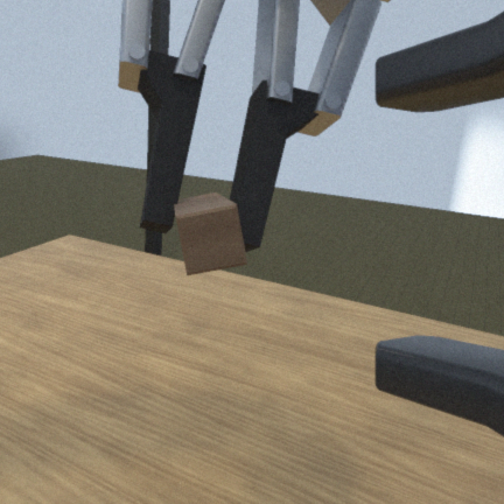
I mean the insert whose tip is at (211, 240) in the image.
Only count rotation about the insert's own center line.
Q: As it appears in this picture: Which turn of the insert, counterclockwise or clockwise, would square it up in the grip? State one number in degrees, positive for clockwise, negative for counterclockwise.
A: 24.6

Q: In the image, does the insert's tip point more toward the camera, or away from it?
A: toward

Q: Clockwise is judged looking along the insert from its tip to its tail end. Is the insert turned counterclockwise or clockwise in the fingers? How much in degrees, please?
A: counterclockwise, 24.6°

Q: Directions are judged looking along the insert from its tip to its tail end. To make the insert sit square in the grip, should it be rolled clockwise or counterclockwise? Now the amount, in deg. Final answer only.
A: clockwise, 24.6°

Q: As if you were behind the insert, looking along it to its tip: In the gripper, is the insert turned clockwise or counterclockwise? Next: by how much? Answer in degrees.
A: clockwise, 24.6°
